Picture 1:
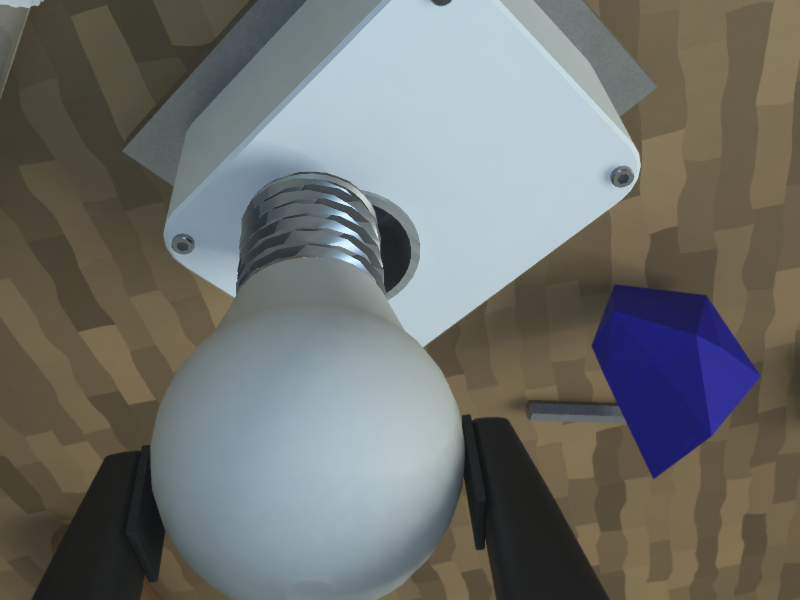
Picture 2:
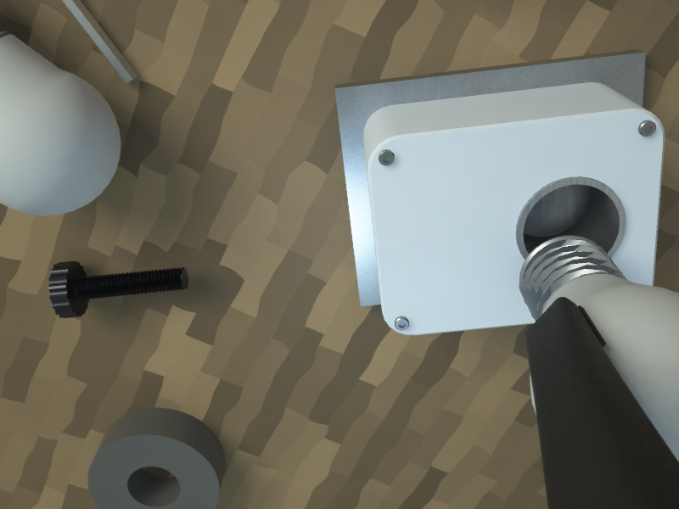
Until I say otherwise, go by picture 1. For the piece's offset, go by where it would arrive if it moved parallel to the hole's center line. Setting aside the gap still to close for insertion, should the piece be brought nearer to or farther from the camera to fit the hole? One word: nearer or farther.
farther

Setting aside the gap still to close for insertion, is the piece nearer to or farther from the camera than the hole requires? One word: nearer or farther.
nearer

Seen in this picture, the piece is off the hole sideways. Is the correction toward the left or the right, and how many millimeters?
Toward the right, 6 mm
